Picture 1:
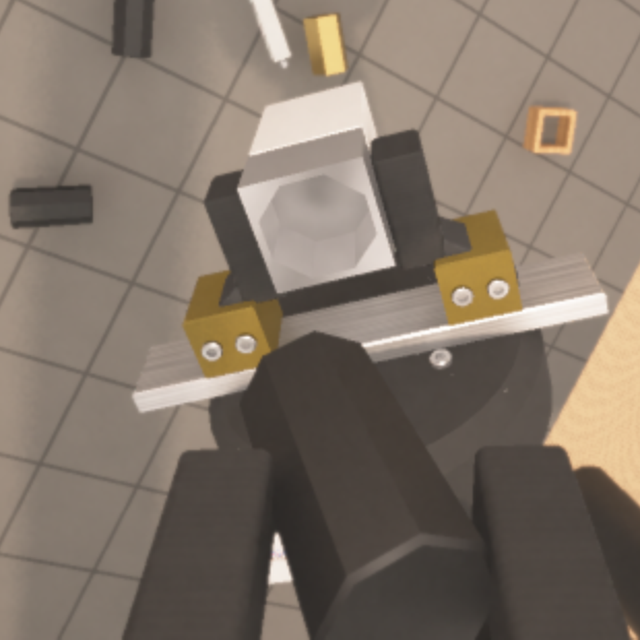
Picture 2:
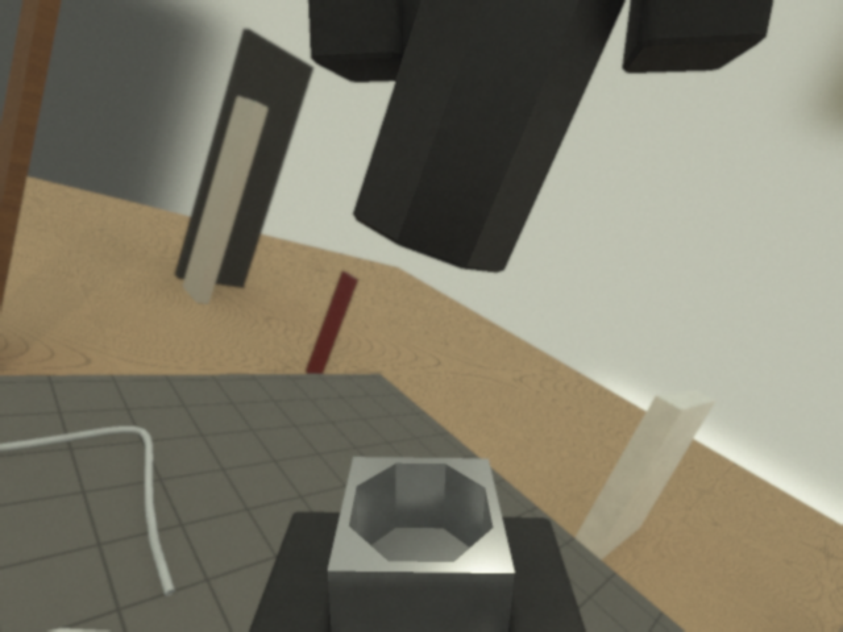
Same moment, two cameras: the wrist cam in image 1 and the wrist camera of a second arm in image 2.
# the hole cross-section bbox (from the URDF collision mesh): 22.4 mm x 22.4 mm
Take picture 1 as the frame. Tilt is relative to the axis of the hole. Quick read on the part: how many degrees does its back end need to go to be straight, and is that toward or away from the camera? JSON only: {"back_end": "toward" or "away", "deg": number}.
{"back_end": "away", "deg": 7}

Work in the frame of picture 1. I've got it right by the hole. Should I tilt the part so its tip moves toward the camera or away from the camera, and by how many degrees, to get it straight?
Tip toward the camera, 7°

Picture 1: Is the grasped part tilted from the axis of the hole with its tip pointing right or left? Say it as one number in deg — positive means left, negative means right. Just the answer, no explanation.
19

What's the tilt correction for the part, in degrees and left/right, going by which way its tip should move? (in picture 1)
19° right

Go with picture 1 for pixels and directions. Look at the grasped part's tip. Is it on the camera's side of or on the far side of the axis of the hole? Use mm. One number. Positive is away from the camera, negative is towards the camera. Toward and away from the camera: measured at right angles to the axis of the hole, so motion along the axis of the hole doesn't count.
2.8

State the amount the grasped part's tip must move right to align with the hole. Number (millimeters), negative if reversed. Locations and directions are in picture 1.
-1.1

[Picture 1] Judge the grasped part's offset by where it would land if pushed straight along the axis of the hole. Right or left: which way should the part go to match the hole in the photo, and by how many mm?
Left, 1.1 mm
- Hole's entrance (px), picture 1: [318, 228]
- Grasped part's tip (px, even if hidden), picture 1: [308, 390]
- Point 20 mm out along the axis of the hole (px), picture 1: [312, 283]
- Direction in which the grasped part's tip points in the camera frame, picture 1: [-0.35, -0.30, 0.89]
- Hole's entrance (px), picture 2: [421, 505]
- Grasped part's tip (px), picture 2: [427, 241]
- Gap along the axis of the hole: 43.8 mm
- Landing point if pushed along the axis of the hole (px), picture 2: [420, 519]
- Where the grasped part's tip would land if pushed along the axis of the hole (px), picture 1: [322, 240]

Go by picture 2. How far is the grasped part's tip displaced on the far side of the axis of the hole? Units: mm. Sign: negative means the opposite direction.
-3.0

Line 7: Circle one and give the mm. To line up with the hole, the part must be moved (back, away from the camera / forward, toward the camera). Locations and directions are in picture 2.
Back, away from the camera, 3.0 mm
